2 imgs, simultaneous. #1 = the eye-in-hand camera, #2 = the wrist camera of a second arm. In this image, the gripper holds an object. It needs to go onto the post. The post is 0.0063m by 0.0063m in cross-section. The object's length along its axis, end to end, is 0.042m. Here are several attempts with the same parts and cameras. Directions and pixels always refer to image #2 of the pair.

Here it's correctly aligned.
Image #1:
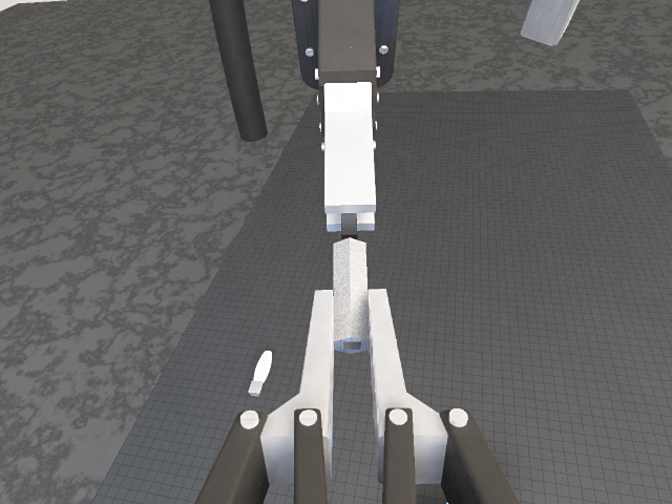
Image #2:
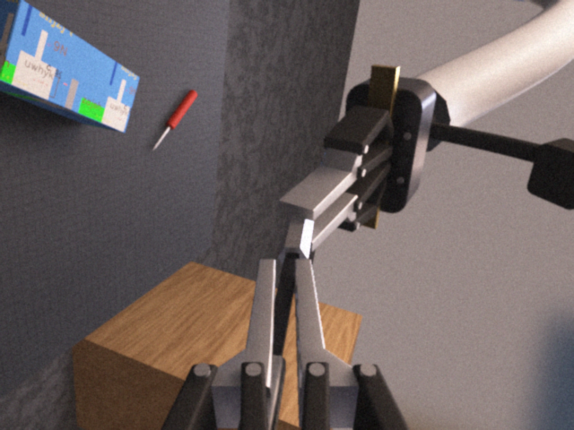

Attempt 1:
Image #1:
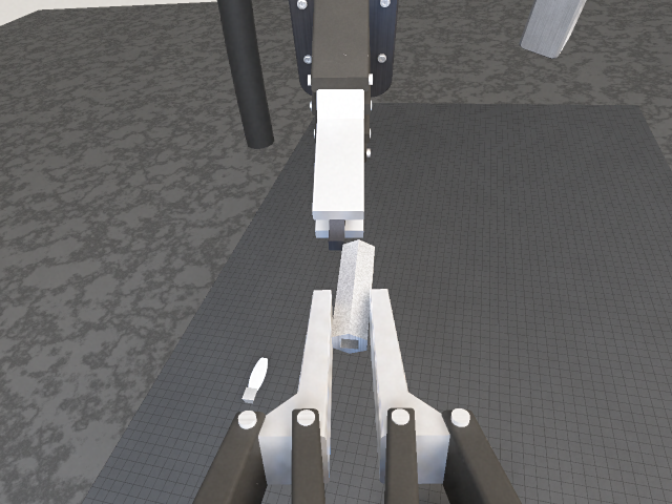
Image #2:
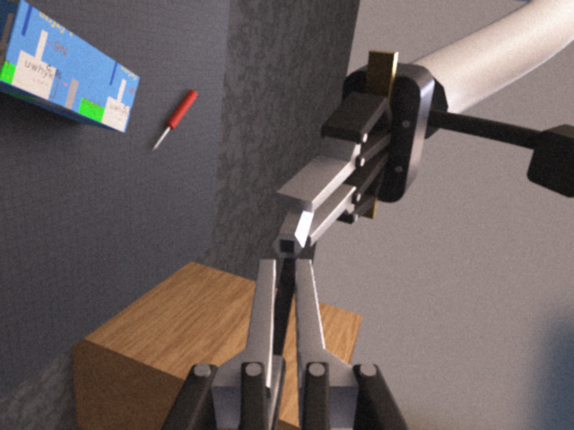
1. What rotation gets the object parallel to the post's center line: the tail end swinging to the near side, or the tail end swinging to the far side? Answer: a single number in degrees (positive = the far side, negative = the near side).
-3.9

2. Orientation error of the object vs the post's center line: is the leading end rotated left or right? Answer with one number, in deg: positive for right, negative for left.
-3.7
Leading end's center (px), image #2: (286, 246)
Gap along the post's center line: 0.8 mm

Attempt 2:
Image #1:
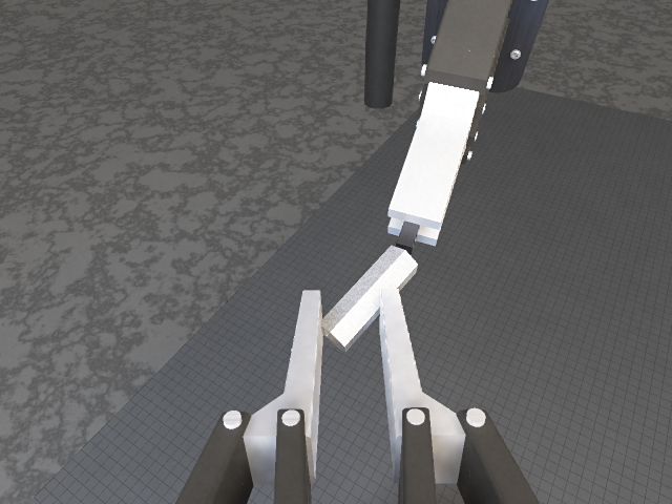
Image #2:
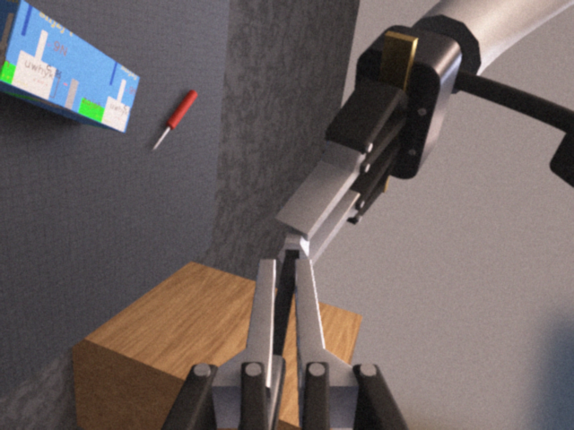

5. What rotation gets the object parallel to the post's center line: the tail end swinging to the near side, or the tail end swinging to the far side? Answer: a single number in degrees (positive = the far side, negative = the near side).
-21.9

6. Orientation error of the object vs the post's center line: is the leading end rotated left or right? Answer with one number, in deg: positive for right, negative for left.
0.0
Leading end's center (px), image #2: (292, 256)
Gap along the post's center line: 3.8 mm

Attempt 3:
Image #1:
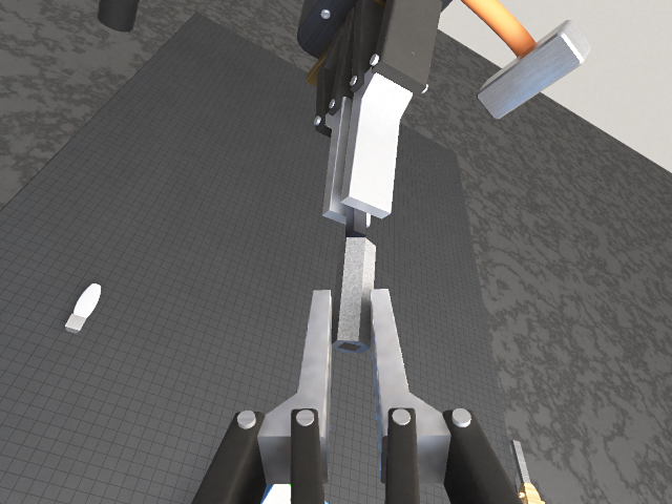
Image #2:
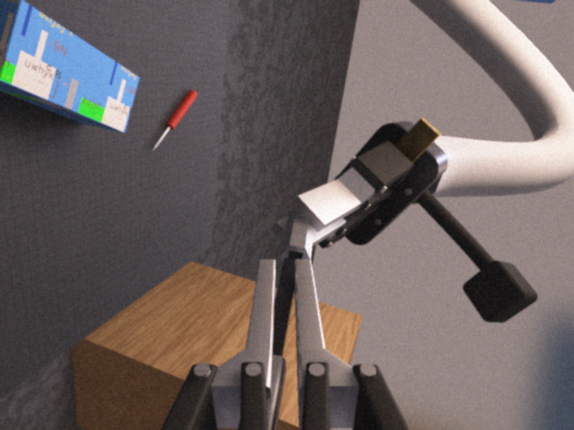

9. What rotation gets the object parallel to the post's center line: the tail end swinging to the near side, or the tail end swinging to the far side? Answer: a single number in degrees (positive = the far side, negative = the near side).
-2.7

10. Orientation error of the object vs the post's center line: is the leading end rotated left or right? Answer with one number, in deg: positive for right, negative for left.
+1.4
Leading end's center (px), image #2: (295, 257)
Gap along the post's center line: 5.0 mm

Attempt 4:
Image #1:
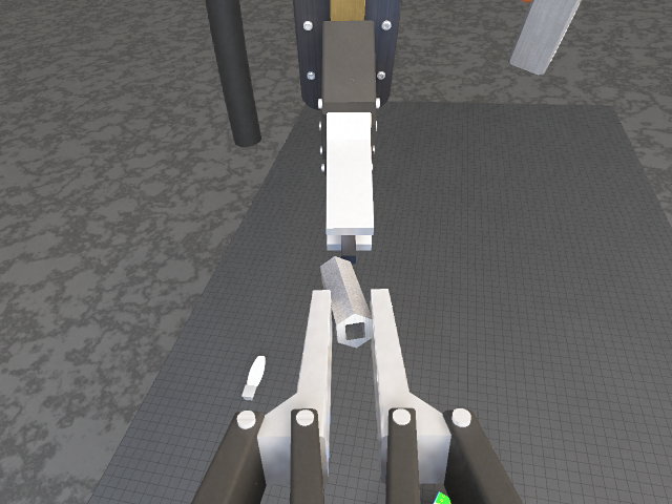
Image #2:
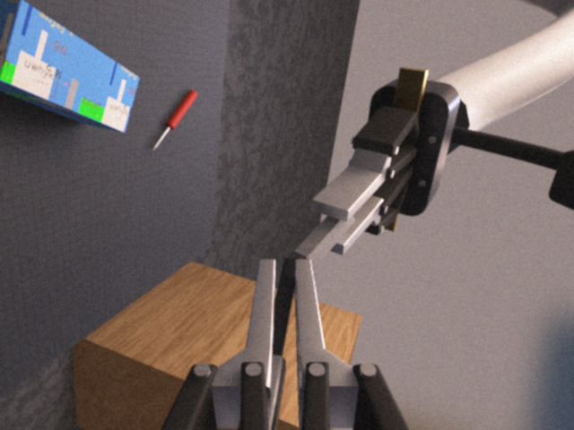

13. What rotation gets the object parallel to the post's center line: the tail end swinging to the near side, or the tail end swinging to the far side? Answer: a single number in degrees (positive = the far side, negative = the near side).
+14.2

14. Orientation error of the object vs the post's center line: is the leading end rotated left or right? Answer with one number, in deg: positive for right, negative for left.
-26.0
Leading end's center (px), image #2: (300, 263)
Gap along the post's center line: 8.0 mm
